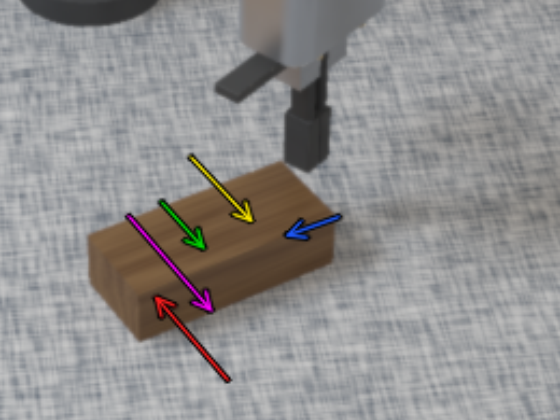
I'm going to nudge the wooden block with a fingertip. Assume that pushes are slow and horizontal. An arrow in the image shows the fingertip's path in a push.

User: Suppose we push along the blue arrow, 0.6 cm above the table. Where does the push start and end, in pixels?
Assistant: From (338, 217) to (287, 235)

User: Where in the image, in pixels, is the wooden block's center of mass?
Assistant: (212, 249)

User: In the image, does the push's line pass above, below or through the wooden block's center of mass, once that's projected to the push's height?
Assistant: Through it

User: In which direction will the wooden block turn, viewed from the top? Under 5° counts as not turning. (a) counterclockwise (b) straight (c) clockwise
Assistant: b
